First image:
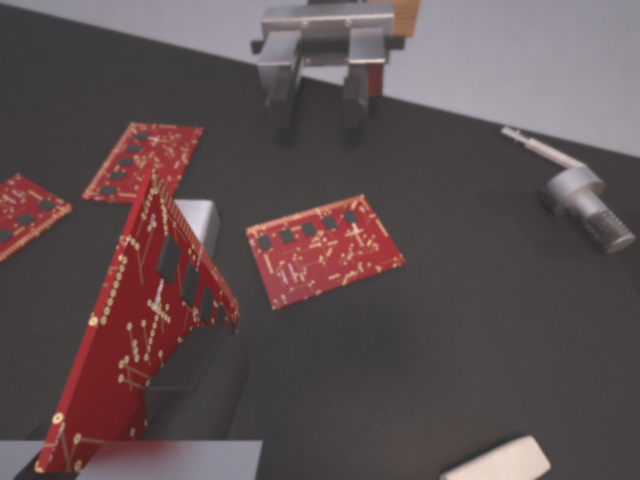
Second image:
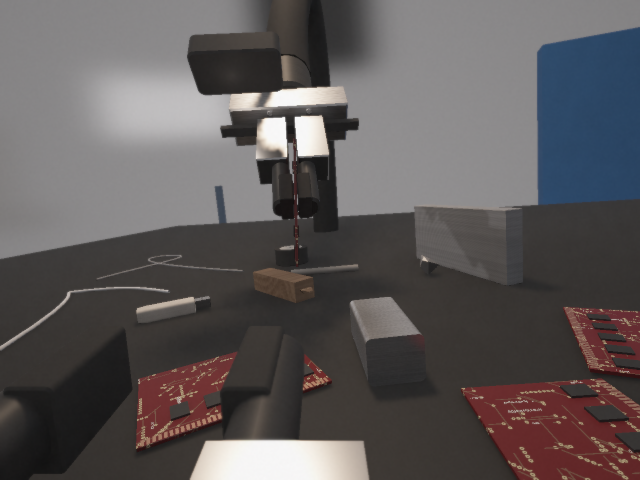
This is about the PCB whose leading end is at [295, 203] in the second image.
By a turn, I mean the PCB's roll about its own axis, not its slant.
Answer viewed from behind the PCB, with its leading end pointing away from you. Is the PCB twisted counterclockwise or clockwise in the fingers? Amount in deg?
Counterclockwise, 3 degrees
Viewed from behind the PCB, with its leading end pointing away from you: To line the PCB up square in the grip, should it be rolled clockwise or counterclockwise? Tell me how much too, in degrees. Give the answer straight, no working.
Clockwise, 3 degrees
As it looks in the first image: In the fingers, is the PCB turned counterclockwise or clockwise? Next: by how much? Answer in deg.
Counterclockwise, 3 degrees
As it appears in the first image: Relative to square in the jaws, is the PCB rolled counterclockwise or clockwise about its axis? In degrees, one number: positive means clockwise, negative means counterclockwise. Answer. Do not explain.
-3
